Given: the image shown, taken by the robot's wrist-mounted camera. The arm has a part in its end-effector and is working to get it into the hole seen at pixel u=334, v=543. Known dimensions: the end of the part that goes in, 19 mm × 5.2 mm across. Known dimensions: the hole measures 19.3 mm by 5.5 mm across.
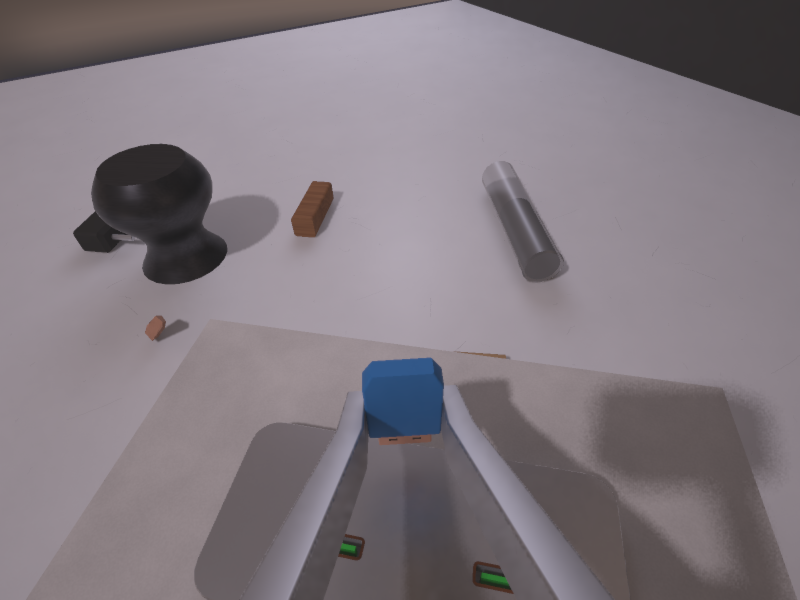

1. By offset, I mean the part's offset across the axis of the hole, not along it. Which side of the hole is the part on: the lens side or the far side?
the far side

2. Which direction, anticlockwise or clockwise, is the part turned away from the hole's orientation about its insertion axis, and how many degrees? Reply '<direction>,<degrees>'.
anticlockwise,14

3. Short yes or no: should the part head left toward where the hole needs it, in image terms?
Yes
